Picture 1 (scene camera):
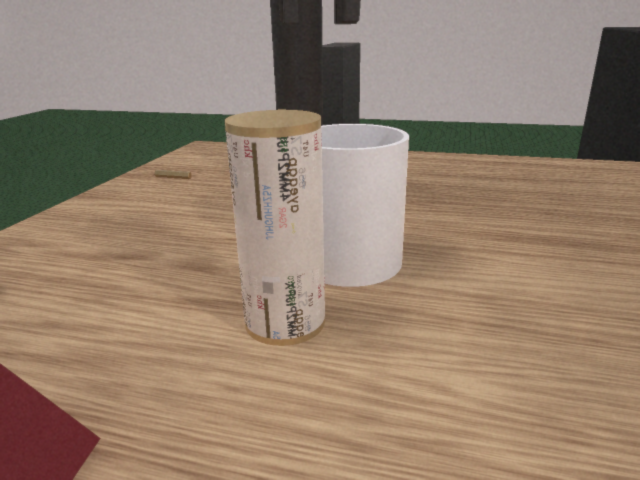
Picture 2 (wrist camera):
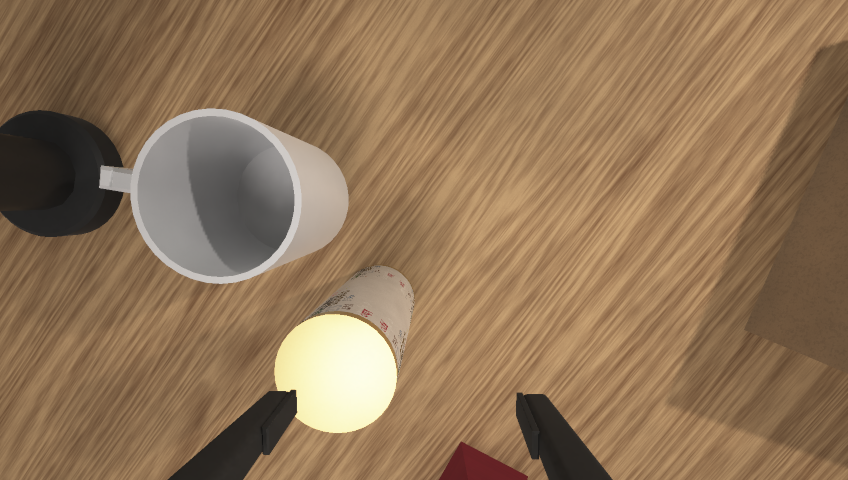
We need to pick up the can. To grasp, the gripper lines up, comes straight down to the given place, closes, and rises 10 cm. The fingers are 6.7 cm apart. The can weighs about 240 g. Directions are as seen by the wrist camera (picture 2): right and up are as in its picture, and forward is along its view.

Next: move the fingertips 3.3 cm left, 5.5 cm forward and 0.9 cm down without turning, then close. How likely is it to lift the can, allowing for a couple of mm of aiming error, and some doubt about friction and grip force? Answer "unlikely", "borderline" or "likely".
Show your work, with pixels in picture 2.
Open fingertips: (261, 371) and (412, 372)
Their height above the table: 12.9 cm
Way in: clear.
The fingers overlap it by 0.5 cm from their tips.
Width at the pads: 5.2 cm
Once gripped, the pads press on it head-on.
Weight: about 240 g
Center of mass: (363, 326), 0.4 cm horizontally from the middle of where it's gripped
The pads can hold that.
Answer: likely

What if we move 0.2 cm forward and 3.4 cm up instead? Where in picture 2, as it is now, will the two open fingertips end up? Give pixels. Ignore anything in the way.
(299, 290) and (514, 291)

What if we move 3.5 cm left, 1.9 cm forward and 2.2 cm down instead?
(215, 440) and (402, 443)

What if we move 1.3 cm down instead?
(297, 443) and (515, 446)
